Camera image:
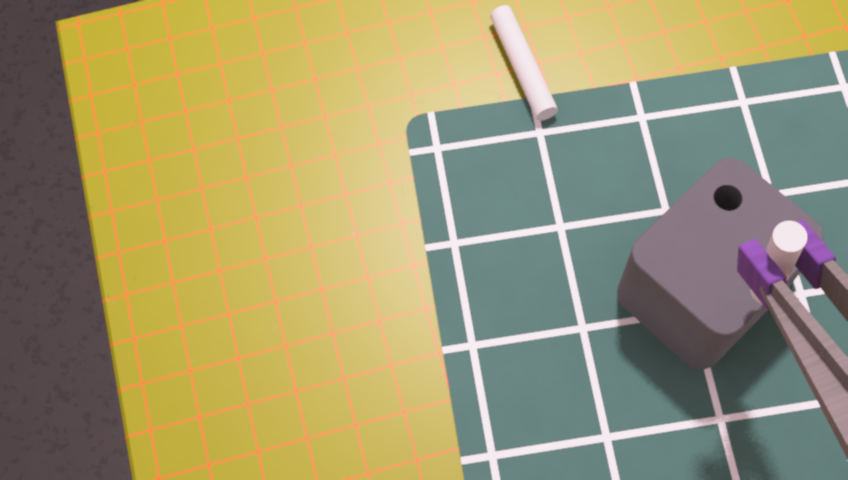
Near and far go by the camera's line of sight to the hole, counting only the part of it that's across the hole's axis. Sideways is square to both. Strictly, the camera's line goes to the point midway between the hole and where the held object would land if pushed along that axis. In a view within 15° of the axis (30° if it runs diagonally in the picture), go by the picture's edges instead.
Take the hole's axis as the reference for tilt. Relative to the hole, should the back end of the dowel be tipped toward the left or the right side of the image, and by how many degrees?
Toward the right side, 4.1 degrees
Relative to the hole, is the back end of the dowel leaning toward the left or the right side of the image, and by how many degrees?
Toward the left side, 4.1 degrees
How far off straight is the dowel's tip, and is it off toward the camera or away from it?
5.5°, away from the camera
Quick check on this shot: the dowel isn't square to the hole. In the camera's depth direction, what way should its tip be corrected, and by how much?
Toward the camera, 5.5°
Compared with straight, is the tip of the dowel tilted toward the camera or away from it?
The tip is tilted 5.5° away from the camera.
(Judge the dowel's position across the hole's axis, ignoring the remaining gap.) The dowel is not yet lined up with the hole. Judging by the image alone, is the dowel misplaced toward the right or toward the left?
Toward the right
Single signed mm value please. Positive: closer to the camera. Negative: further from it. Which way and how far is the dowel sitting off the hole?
39.7
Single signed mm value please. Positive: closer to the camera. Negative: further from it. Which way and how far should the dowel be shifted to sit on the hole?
-39.7
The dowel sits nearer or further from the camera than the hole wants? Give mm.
Nearer, 39.7 mm.
